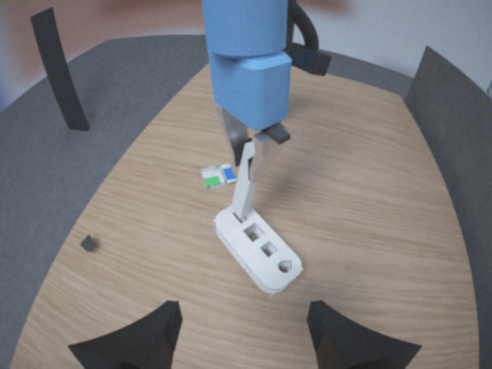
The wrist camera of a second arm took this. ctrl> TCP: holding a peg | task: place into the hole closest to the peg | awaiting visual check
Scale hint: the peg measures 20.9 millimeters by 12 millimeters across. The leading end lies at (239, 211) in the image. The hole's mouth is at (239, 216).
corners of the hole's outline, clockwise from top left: (231, 213), (238, 209), (248, 219), (241, 223)
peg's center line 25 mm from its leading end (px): (242, 200)
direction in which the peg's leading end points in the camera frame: [-0.17, 0.66, 0.73]
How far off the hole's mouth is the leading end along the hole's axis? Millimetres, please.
Hard to tell at this size: roughly 0 to 28 mm. A closer look would help.
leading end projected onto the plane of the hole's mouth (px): (238, 215)
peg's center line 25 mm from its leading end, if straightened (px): (239, 200)
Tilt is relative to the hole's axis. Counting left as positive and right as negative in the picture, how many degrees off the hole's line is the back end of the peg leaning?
-7°
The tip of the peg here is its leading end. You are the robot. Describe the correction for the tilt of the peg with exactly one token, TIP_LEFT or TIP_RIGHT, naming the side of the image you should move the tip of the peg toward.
TIP_RIGHT
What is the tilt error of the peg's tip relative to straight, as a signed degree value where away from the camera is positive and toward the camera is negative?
-2°
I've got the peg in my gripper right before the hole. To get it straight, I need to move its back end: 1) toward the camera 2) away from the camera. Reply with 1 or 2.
1
